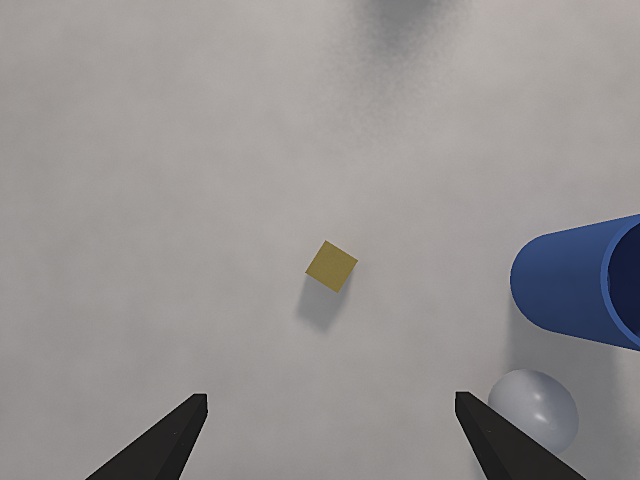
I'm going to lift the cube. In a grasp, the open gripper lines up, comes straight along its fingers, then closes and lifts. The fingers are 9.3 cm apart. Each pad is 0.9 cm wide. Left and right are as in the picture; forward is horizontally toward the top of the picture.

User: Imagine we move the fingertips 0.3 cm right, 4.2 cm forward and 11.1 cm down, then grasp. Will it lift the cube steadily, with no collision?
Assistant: No

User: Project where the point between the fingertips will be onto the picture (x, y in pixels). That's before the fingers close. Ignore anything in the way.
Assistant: [333, 286]

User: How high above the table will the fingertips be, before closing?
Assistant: 1.4 cm

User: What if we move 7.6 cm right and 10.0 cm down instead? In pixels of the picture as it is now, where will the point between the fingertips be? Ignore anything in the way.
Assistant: [456, 356]

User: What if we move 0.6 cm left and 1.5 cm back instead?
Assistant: [314, 442]
